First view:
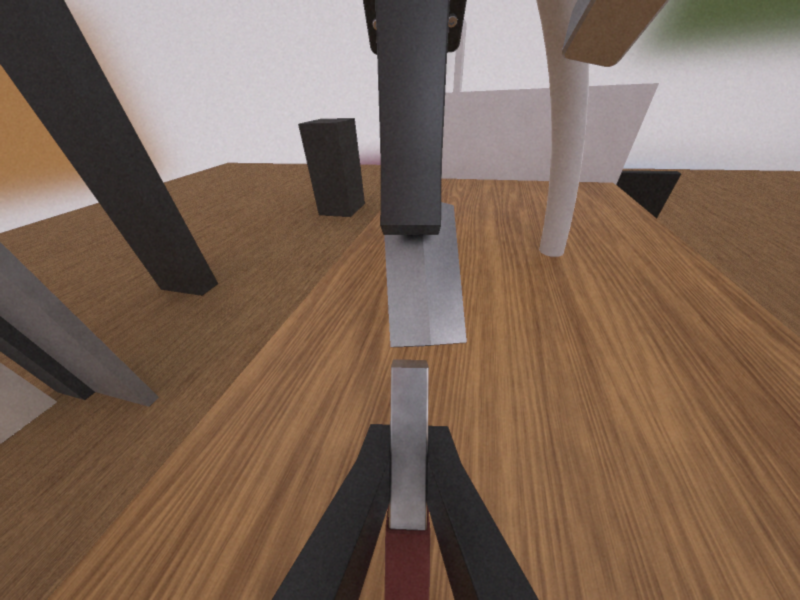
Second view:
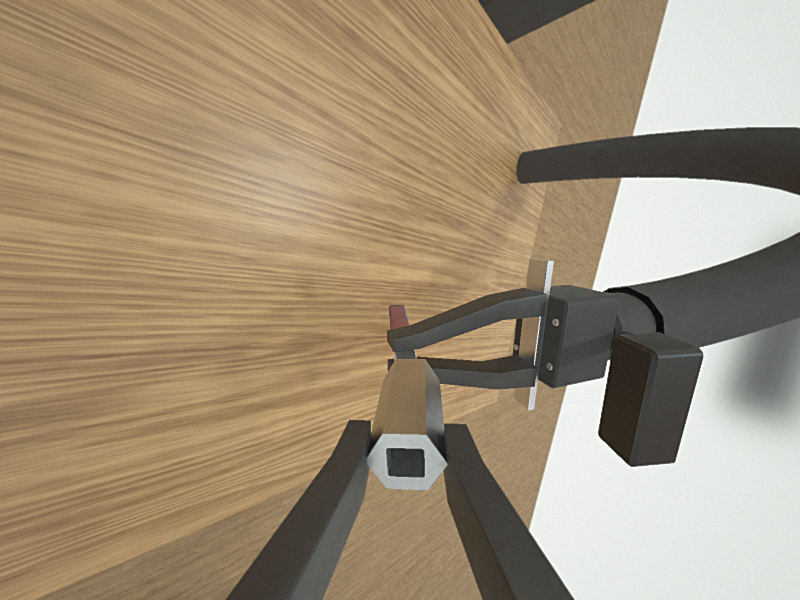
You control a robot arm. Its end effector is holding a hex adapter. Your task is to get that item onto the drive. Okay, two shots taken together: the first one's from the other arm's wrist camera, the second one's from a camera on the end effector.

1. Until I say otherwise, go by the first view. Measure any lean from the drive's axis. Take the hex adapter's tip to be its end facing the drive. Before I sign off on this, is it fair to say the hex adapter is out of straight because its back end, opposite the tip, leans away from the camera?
Yes
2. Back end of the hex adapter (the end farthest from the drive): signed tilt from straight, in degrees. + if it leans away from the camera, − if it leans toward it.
8°
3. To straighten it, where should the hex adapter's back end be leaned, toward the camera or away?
It should be leaned toward the camera.
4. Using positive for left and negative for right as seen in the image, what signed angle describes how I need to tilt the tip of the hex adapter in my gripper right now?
5°
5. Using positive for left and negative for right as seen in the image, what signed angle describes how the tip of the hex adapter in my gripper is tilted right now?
-5°
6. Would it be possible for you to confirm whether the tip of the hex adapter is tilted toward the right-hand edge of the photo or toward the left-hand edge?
It is tilted toward the right-hand edge.
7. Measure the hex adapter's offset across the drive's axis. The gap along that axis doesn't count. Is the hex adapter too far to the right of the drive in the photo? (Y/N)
Y
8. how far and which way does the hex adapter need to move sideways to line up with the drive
5.8 mm left
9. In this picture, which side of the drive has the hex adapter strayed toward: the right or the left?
It has strayed toward the right.
